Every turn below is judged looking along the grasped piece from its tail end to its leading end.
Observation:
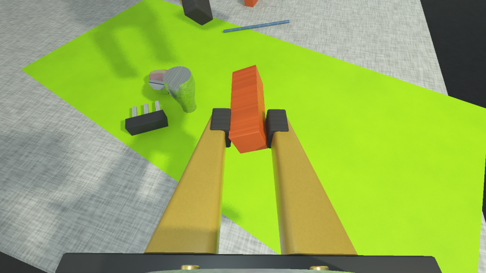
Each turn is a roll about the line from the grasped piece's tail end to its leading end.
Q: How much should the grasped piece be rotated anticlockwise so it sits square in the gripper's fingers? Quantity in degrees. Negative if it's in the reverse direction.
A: -22
